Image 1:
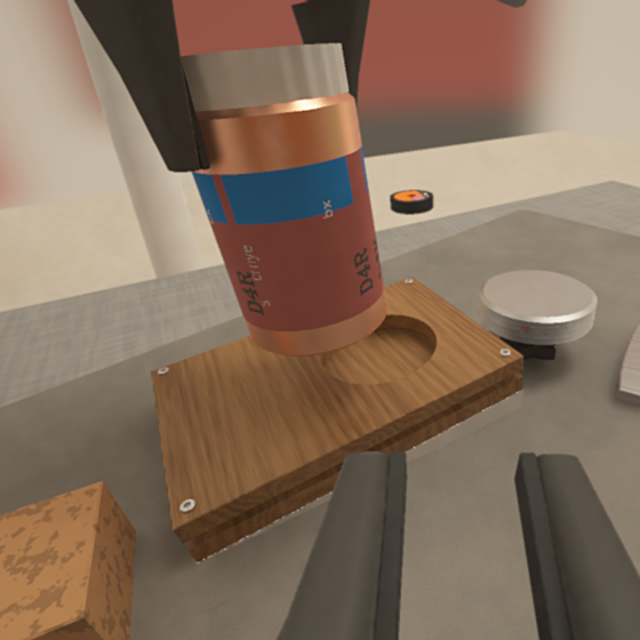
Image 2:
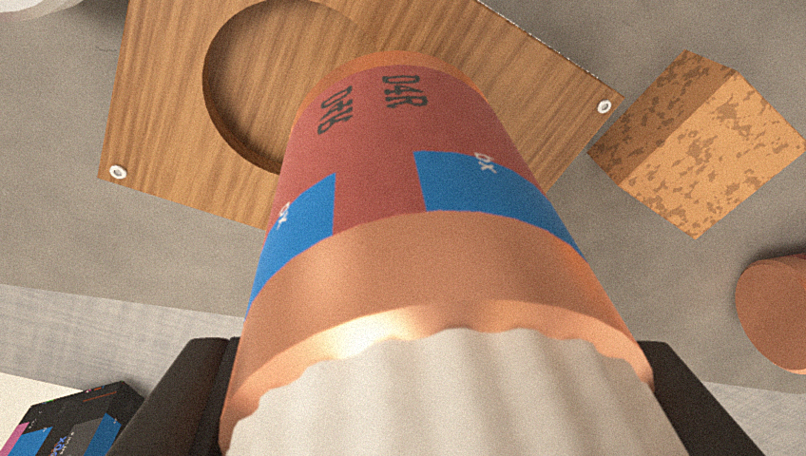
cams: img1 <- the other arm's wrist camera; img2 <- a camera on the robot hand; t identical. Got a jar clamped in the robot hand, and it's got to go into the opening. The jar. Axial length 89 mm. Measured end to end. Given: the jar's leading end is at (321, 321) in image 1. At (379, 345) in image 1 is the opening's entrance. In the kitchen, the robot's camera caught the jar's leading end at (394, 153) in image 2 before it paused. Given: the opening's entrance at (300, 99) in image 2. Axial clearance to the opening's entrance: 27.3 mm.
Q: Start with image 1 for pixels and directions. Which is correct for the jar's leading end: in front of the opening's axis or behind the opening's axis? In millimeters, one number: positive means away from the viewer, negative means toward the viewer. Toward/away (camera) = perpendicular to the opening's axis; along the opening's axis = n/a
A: -13.7

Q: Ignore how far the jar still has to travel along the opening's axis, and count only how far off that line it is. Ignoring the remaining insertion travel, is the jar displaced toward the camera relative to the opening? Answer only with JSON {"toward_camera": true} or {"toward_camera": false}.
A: {"toward_camera": true}

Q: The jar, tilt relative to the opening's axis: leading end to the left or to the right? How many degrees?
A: left, 1 degree

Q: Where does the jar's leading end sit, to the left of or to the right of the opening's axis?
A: left

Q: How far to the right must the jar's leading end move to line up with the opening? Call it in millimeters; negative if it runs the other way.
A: +21.0

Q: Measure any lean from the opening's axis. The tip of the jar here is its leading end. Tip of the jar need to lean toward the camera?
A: No
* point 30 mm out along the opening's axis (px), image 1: (367, 288)
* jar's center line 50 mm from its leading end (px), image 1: (288, 190)
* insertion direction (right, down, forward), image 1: [0.09, 0.81, 0.58]
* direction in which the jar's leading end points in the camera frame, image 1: [0.08, 0.84, 0.54]
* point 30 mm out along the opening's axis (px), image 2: (294, 146)
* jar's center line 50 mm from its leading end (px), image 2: (417, 297)
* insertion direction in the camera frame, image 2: [-0.14, -0.61, 0.78]
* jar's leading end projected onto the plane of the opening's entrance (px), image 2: (383, 112)
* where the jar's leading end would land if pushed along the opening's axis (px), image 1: (336, 374)
